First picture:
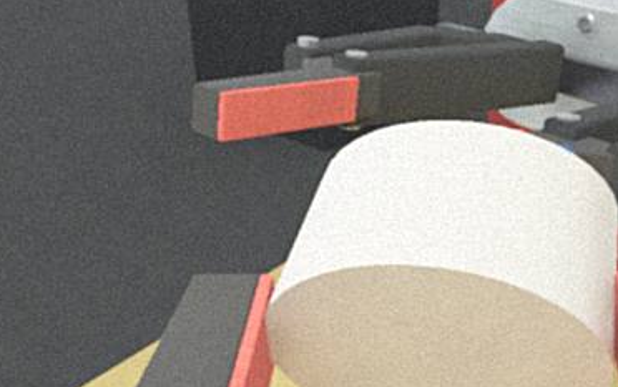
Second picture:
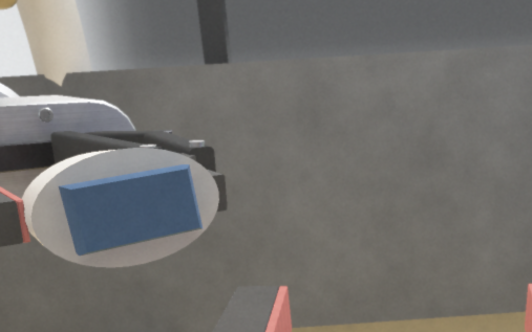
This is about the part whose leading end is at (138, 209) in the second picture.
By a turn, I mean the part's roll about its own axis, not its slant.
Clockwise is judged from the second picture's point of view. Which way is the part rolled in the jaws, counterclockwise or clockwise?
counterclockwise
